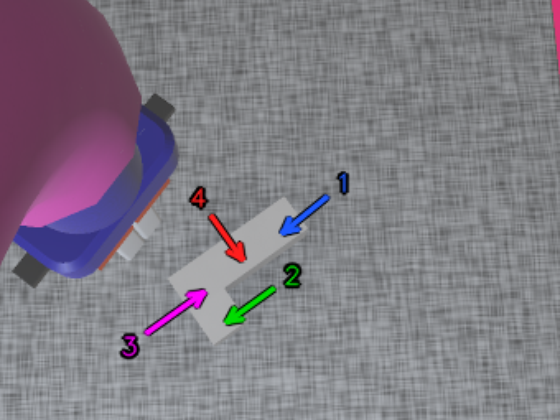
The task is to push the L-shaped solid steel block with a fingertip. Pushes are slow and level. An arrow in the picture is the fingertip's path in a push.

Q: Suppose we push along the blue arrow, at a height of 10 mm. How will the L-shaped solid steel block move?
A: It slides along with almost no turn.
